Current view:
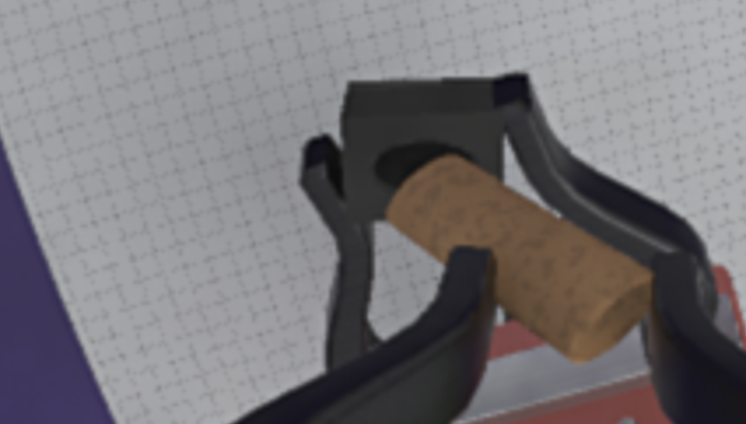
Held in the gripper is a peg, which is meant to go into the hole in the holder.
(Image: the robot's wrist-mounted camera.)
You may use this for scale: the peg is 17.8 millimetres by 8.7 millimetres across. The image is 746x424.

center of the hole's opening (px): (423, 168)
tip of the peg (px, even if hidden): (423, 189)
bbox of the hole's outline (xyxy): [373, 143, 473, 193]
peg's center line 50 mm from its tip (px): (596, 305)
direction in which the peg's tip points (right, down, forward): [-0.63, -0.35, 0.70]
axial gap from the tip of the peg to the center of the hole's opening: 10.5 mm
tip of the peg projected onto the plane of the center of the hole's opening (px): (423, 168)

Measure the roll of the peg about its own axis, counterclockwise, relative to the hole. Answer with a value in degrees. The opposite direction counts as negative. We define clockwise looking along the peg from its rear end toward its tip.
+28

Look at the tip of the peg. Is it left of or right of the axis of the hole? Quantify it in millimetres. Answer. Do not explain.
0.0 mm

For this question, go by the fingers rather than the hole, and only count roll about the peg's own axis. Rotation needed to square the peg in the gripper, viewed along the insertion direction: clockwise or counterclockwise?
Clockwise

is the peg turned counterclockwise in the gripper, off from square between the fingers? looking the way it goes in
yes

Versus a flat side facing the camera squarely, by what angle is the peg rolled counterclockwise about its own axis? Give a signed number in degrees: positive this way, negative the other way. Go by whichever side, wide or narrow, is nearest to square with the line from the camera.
-20

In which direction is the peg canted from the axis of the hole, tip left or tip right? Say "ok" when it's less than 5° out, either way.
left
